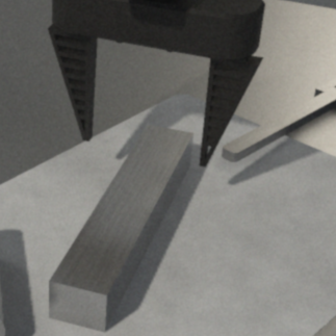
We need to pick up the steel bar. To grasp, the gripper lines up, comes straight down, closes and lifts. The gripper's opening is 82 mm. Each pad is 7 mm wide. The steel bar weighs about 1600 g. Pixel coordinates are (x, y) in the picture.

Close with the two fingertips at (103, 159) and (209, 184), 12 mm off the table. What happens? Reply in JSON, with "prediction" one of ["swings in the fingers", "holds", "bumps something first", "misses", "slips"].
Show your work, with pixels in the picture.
Way in: clear.
The fingers overlap it by 16 mm from their tips.
Width at the pads: 36 mm
Once gripped, the pads press on it head-on.
Weight: about 1600 g
Center of mass: (128, 215), 64 mm horizontally from the middle of where it's gripped
That's more twist than the pads can resist.
Answer: {"prediction": "swings in the fingers"}
